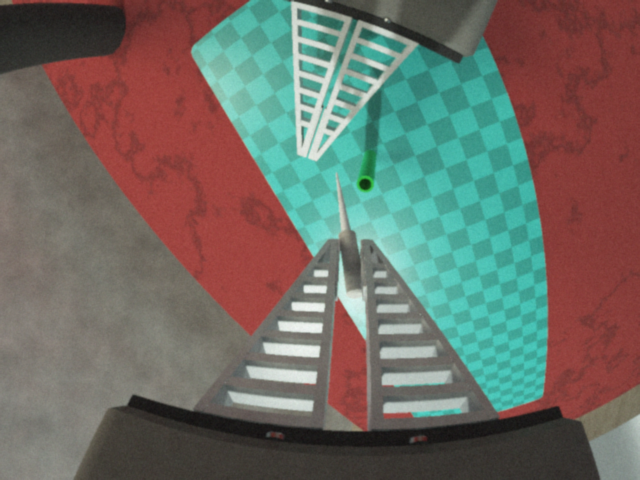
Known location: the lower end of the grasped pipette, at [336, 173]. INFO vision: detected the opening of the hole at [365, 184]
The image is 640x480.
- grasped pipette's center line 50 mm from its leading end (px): [347, 239]
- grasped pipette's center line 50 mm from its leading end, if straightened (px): [321, 203]
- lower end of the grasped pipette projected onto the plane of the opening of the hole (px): [337, 171]
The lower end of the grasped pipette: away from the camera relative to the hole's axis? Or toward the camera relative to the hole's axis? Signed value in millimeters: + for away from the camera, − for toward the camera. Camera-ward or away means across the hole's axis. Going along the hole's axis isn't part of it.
-2.0
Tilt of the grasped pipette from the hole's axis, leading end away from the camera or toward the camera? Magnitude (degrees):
toward, 21.9 degrees
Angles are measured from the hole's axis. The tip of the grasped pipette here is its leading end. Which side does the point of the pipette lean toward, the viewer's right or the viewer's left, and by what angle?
The viewer's left, 21.1°
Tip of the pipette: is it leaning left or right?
Left.
